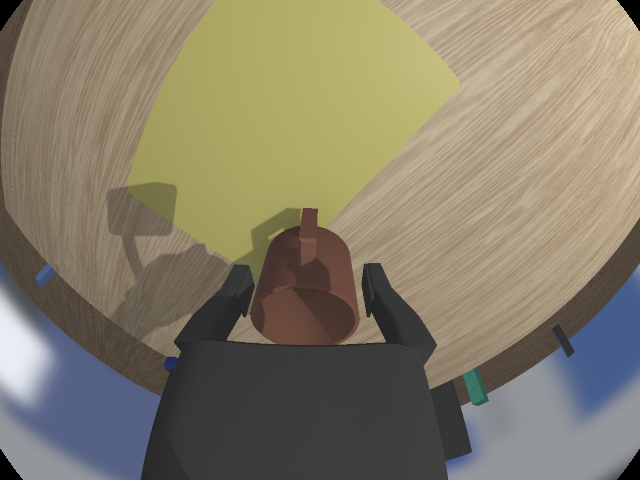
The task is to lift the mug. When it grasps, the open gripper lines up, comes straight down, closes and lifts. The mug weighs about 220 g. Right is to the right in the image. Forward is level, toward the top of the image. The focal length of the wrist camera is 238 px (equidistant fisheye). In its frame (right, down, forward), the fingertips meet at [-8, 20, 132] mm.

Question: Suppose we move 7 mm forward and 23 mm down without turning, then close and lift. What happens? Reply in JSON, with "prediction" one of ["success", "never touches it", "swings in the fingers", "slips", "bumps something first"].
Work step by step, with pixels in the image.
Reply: Open fingertips: [259, 243] and [359, 242]
Their height above the table: 70 mm
Way in: clear.
Between the pads: nothing. They close 4 mm short of it.
Answer: {"prediction": "never touches it"}

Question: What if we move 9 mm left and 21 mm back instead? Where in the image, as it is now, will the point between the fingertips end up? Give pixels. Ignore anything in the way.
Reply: [293, 300]

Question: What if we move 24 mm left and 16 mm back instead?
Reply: [267, 293]
